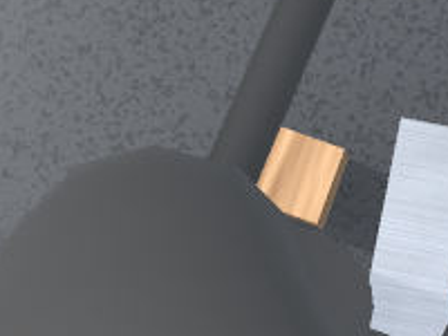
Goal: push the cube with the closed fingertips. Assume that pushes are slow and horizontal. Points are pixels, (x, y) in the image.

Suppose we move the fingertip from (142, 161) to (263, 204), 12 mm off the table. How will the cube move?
It slides, and turns counterclockwise by about 45° (seen from above).
